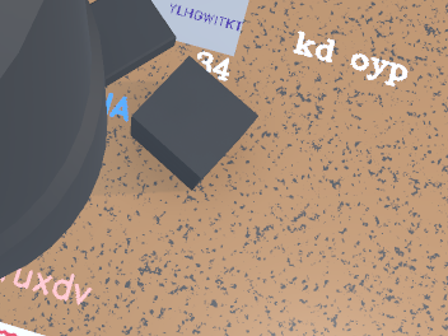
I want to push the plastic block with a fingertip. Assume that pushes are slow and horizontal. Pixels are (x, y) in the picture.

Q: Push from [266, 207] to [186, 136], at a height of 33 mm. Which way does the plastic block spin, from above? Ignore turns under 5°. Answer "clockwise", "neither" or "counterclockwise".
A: clockwise
